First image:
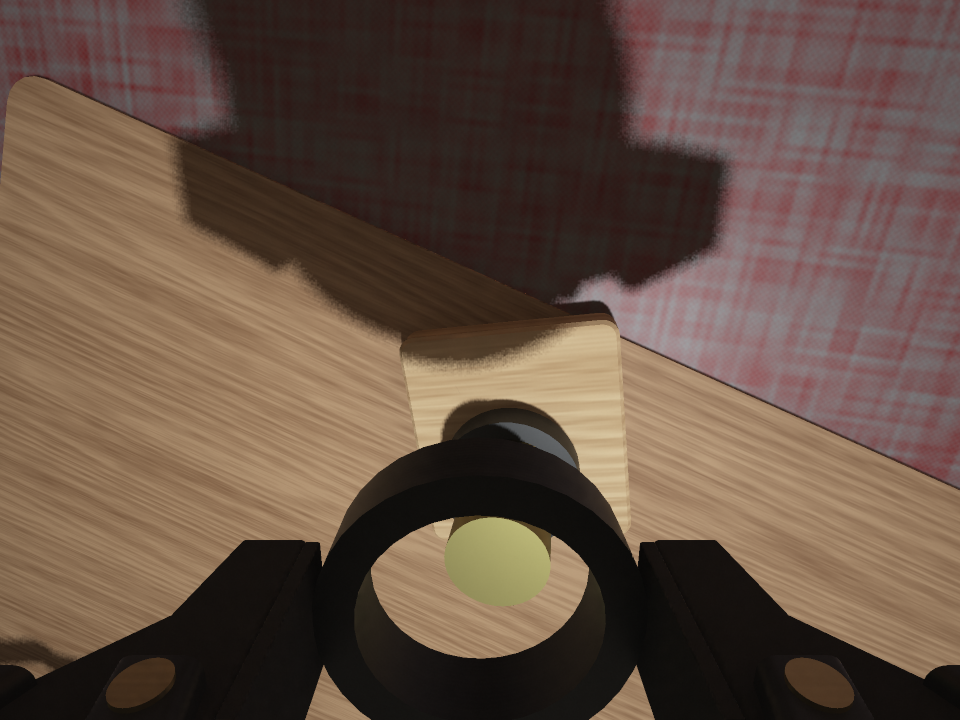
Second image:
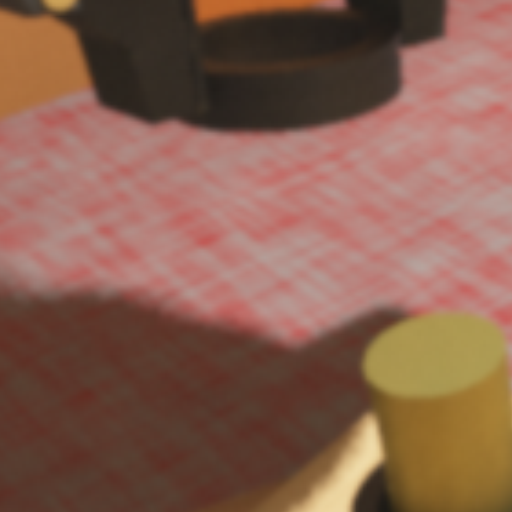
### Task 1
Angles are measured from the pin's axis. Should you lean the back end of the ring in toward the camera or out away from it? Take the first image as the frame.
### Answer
away
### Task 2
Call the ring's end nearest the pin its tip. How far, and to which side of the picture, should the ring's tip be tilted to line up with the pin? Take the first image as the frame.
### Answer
7° to the right
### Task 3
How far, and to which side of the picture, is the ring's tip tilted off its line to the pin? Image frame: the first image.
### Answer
7° to the left
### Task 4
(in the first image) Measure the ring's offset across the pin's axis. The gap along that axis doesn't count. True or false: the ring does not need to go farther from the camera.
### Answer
False
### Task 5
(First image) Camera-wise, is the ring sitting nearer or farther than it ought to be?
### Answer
nearer
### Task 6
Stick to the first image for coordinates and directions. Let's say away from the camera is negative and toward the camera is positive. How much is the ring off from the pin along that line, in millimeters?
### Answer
+29.8 mm
